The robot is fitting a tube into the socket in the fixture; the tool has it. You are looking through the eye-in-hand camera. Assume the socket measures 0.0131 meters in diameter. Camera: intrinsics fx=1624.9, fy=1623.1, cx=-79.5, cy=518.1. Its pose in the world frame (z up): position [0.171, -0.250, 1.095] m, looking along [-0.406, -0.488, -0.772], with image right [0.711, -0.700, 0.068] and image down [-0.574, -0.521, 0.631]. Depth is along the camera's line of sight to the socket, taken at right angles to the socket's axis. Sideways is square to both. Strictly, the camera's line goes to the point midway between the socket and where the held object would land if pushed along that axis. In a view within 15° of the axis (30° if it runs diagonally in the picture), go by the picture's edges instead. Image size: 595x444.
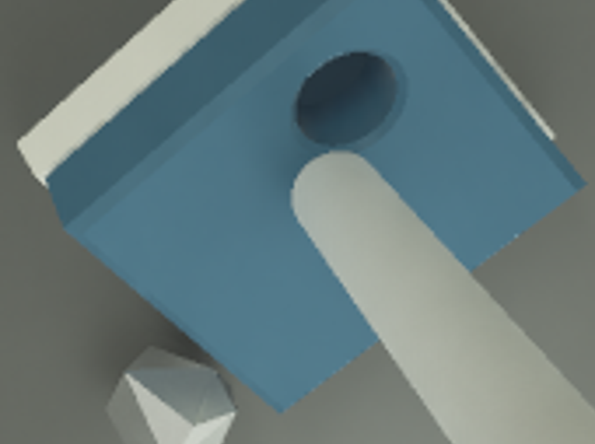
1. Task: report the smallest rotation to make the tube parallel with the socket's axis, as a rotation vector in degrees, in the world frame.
[18, -6, -1]
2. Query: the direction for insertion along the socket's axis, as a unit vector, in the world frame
[0.00, 0.12, -0.99]
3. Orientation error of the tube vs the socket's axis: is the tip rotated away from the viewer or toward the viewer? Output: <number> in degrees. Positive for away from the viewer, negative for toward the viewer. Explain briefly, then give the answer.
If it were straight, the tube would be seen about 40° from end-on
It's seen about 21° from end-on
Its back end leans 40 - 21 = 19° toward the viewer, so its tip points away from the viewer
Final answer: +19
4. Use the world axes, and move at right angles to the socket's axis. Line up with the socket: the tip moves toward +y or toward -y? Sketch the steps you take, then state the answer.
Move to the right ≈ 7.2 mm, along [0.99, -0.14, -0.02]
Move away from the viewer ≈ -8.9 mm, along [-0.14, -0.98, -0.12]
y: 7.2 × -0.14 + -8.9 × -0.98 = 7.7 mm
Final answer: +y
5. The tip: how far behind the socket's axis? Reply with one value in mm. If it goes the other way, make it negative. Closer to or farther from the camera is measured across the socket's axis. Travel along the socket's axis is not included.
+8.9
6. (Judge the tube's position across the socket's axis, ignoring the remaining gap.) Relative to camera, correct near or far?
Near
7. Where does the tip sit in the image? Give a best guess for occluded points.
(335, 194)
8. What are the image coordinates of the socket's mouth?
(348, 104)
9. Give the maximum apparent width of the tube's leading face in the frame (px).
91
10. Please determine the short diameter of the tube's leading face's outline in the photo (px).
80
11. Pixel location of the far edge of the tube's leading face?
(357, 227)
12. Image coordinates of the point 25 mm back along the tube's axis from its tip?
(384, 256)
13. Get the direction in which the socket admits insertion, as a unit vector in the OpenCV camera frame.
[-0.15, -0.69, 0.71]
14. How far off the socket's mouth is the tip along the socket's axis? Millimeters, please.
2.6 mm
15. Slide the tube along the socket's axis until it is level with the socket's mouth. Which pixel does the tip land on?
(328, 183)
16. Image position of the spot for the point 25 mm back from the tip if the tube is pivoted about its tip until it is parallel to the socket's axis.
(405, 309)
